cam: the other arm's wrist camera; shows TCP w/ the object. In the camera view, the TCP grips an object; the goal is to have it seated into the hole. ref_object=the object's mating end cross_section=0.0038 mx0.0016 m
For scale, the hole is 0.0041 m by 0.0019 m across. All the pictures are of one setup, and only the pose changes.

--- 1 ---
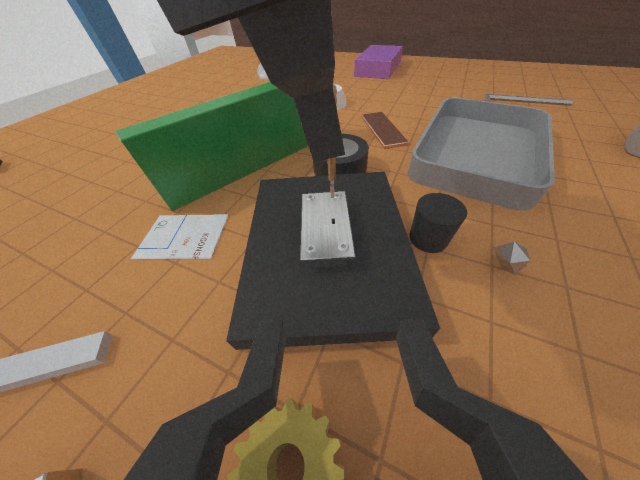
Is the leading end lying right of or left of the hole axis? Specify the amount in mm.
0.0 mm

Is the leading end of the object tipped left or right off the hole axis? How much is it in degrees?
0.0 degrees
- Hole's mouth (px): [333, 221]
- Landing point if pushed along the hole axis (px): [333, 221]
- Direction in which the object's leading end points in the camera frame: [0.05, 0.65, 0.76]
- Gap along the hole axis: 18.5 mm

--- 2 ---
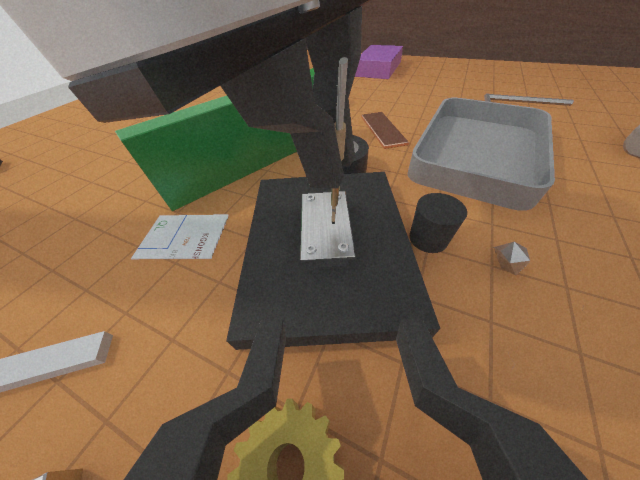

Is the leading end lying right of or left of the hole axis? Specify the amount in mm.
0.1 mm right

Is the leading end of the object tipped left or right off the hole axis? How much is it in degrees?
3.7 degrees left
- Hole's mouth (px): [333, 221]
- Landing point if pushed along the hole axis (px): [333, 228]
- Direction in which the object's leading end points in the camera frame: [-0.01, 0.66, 0.75]
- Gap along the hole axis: 7.4 mm

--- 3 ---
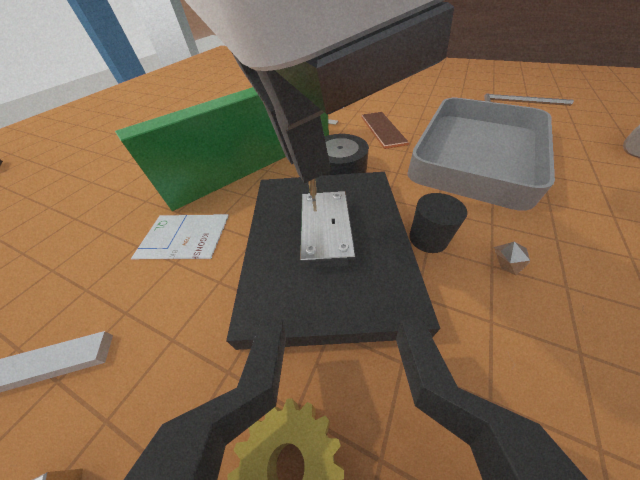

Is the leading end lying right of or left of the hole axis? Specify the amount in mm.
9.6 mm left

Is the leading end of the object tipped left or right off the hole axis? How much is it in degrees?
0.0 degrees
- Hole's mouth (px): [333, 221]
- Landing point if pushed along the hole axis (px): [316, 222]
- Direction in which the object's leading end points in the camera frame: [0.05, 0.65, 0.76]
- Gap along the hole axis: 10.3 mm

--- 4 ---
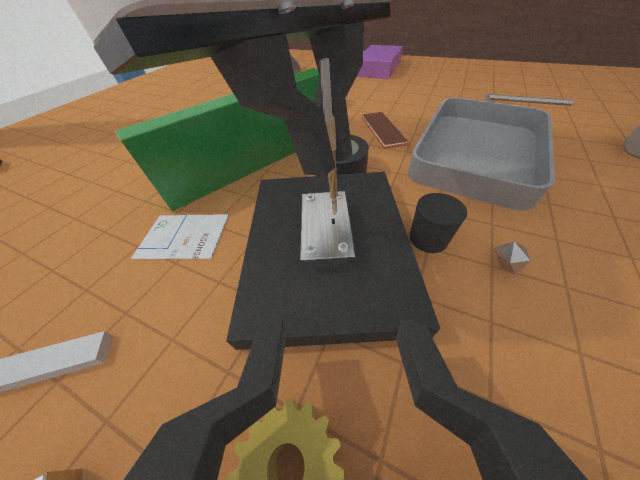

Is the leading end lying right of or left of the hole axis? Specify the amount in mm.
1.1 mm right

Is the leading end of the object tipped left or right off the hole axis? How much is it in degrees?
2.3 degrees right
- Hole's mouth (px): [333, 221]
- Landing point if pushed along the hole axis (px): [335, 219]
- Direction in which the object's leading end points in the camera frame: [0.09, 0.74, 0.67]
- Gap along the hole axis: 4.9 mm

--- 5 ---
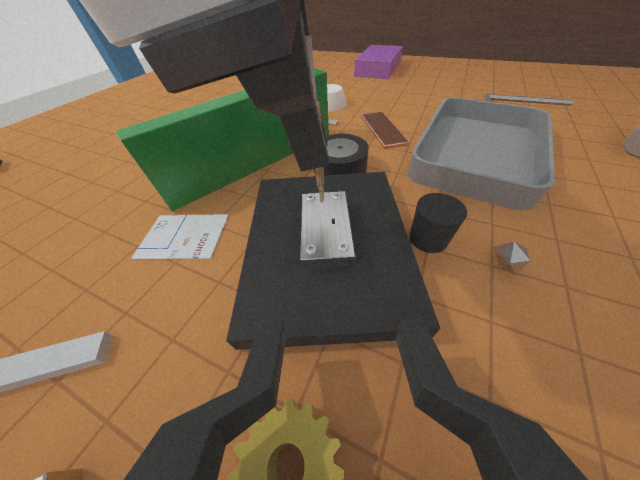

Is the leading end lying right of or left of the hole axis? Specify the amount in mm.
5.5 mm left

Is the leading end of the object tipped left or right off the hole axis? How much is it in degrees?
1.0 degrees right
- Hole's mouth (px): [333, 221]
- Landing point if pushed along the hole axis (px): [323, 215]
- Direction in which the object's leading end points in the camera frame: [0.07, 0.64, 0.77]
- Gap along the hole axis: 11.8 mm

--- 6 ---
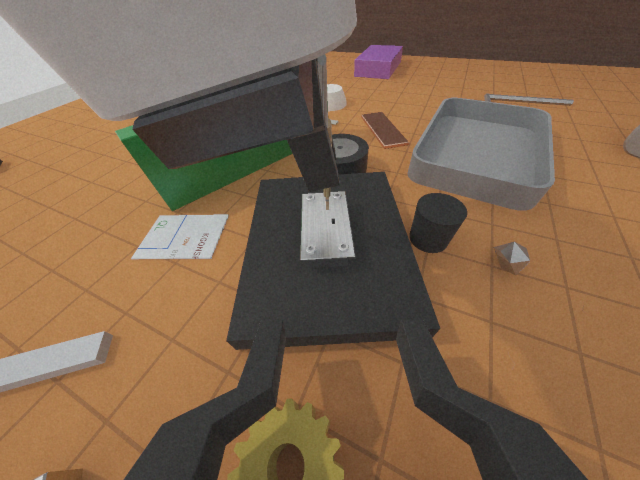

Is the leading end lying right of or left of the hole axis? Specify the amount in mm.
2.9 mm left

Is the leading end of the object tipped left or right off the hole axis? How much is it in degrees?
0.7 degrees left
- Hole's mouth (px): [333, 221]
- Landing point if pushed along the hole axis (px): [328, 221]
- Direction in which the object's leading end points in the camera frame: [0.04, 0.51, 0.86]
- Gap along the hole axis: 10.8 mm
